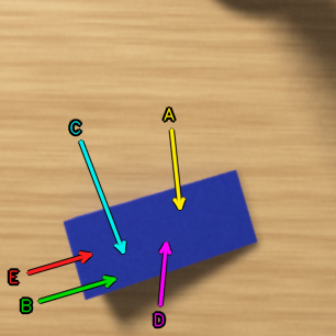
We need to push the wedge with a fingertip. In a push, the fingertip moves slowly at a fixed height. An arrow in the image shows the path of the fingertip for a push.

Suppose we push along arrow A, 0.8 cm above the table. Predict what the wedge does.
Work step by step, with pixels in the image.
The push goes from [171, 130] to [179, 208].
In the image, it goes mostly down.
The center of mass is at [142, 237].
The push's line passes right of the center of mass.
Pushing down, right of the center of mass, turns it clockwise.
Answer: It slides, and turns clockwise by about 25° (seen from above).
